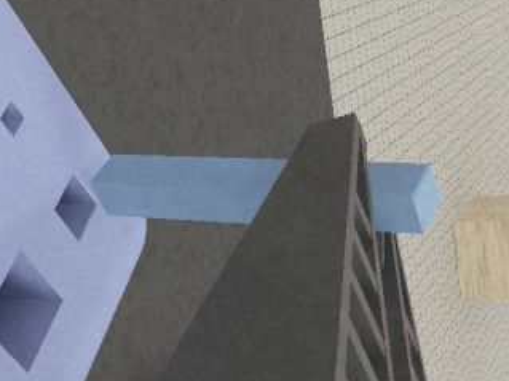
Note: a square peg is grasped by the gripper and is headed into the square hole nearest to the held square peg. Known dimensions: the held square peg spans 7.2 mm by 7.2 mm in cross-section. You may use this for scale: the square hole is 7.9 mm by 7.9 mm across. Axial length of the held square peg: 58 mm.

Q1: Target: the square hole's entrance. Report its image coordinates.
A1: (76, 206)

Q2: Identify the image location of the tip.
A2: (108, 184)

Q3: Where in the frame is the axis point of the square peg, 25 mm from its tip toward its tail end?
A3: (234, 190)

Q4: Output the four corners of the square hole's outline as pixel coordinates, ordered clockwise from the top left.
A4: (74, 172), (97, 203), (78, 240), (55, 209)

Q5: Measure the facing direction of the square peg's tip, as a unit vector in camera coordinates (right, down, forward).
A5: [-0.90, -0.03, 0.42]

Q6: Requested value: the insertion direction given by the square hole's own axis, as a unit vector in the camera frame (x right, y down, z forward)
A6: [-0.95, 0.03, 0.31]

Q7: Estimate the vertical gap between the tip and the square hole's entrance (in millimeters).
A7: 4

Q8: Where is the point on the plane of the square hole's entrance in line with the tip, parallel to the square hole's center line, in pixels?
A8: (86, 185)

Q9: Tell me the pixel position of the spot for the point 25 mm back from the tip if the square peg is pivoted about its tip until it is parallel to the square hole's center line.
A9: (244, 181)

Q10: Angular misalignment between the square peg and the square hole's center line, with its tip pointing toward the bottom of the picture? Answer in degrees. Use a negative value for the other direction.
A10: -3

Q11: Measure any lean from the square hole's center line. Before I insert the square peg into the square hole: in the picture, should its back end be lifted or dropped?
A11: Lifted

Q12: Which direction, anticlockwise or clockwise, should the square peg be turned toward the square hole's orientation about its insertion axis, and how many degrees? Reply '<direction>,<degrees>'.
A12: anticlockwise,9

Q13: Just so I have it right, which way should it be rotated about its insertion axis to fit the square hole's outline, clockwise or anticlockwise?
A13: Anticlockwise

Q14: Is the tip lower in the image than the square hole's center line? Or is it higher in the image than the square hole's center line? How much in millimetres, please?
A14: 3 mm higher

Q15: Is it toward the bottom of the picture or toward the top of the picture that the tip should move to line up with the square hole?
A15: Down

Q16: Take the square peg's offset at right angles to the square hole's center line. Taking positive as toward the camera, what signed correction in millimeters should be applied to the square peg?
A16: +3 mm

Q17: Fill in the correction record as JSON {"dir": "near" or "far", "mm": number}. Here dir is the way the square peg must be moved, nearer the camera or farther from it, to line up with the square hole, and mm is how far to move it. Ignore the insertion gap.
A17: {"dir": "near", "mm": 3}

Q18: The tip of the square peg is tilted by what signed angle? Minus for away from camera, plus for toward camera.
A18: -7°

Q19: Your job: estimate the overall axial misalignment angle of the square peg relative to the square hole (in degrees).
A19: 8
